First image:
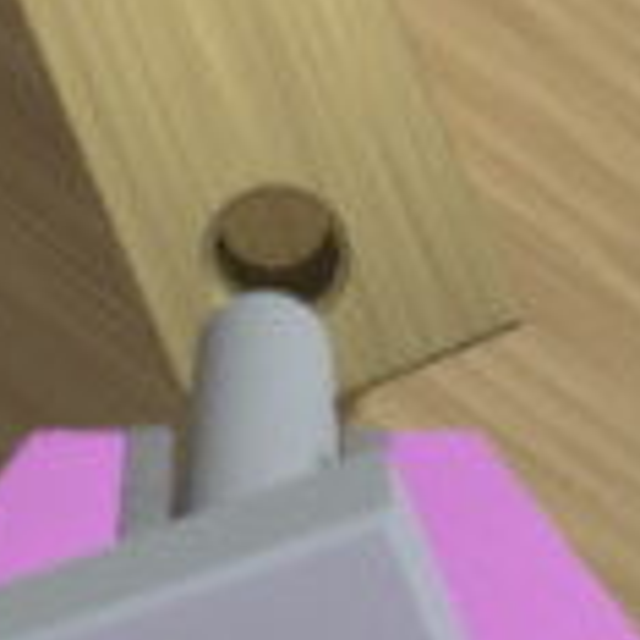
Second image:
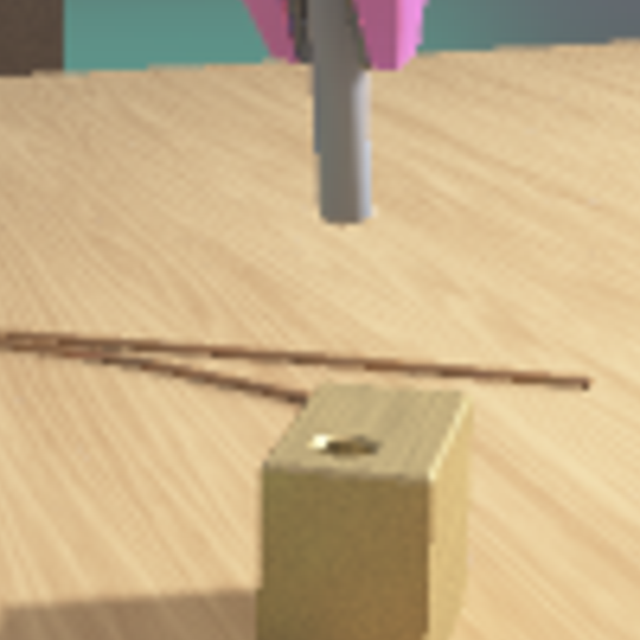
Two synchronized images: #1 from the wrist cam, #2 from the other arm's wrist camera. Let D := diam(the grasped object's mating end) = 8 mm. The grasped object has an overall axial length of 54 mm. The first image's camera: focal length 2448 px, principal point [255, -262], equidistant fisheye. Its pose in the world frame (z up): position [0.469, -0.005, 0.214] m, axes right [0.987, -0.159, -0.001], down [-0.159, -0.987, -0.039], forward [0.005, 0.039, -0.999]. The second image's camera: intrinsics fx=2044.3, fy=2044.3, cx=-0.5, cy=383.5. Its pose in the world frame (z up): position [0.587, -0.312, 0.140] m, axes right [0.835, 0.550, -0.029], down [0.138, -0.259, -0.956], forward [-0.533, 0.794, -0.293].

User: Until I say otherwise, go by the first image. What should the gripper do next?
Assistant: Tilt the grasped object's back end 6 degrees up in the image, pivoting on its tip. Shift the grasped object 1.0 mm right and 0.5 mm down in the image. Then slide it straight in.
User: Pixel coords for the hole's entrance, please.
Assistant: [275, 258]
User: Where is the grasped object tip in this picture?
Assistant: [263, 353]
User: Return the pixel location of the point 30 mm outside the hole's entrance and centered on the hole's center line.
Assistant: [279, 343]
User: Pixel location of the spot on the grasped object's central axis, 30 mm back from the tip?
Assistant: [256, 554]
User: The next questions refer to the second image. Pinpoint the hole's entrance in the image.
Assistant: [344, 445]
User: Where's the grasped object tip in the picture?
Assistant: [346, 219]
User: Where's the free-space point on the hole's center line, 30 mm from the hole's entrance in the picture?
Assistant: [349, 255]
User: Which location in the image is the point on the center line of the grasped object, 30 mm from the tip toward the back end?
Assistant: [335, 20]
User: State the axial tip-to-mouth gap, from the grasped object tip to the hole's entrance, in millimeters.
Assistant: 35.4 mm
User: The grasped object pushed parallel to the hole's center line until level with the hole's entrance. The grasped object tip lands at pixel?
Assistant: [341, 443]
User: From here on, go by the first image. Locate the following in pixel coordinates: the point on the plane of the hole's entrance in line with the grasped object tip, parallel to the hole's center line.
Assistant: [262, 251]
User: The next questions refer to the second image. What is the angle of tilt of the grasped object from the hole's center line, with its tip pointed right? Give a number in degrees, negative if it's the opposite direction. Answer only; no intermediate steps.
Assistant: 4
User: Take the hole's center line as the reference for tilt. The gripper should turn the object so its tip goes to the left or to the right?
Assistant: So the tip goes to the left.
